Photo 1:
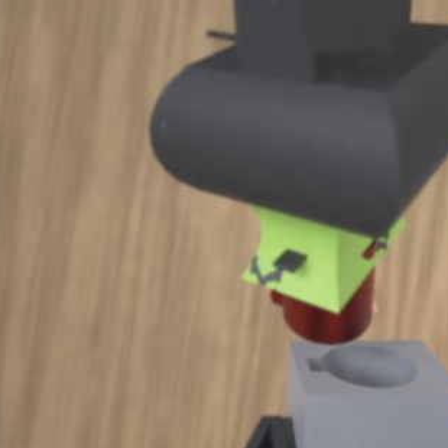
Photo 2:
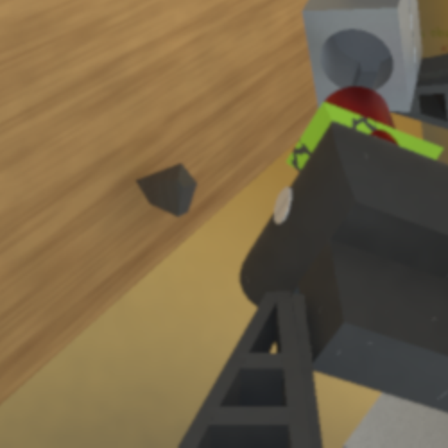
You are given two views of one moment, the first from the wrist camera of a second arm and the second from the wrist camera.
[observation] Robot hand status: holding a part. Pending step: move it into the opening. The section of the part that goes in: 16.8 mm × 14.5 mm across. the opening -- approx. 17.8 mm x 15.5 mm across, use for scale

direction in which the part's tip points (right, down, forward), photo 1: [0.07, 0.88, 0.48]
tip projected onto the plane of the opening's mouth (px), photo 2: (360, 91)
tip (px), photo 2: (352, 113)
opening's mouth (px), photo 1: (368, 364)
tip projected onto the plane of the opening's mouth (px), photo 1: (325, 364)
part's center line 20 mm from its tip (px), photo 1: (329, 211)
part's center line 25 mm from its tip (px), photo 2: (376, 199)
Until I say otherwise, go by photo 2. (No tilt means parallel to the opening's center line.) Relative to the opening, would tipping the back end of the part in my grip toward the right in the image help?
No
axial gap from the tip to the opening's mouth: 9 mm
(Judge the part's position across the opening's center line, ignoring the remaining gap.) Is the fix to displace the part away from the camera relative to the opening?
No
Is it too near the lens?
No
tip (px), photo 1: (326, 315)
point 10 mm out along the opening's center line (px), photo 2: (347, 86)
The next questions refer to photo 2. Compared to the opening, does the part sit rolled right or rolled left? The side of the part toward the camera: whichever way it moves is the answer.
right
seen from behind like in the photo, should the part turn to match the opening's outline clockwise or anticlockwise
anticlockwise
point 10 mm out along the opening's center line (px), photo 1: (371, 307)
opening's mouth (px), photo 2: (356, 61)
